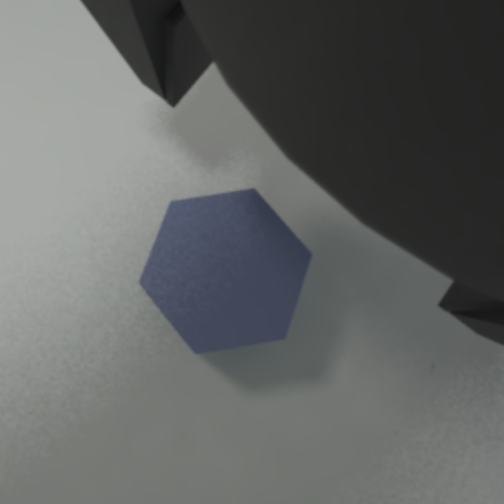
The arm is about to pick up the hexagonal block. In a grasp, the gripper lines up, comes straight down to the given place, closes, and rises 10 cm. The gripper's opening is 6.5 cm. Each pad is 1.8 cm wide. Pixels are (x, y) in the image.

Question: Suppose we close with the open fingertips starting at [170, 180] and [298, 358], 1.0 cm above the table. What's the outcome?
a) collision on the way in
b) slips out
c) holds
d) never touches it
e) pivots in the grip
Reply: c
